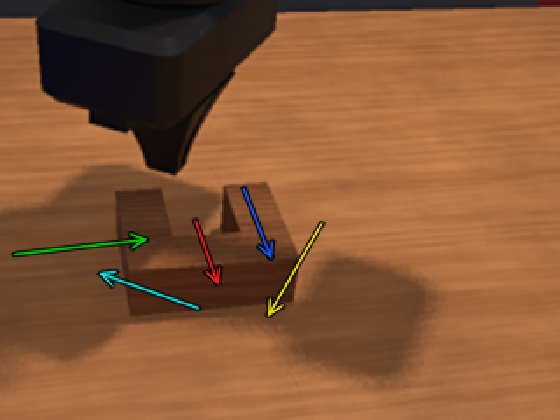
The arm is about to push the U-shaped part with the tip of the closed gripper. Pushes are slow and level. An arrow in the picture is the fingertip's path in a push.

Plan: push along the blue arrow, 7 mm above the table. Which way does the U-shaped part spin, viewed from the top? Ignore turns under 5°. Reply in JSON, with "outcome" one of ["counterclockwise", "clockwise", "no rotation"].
{"outcome": "clockwise"}
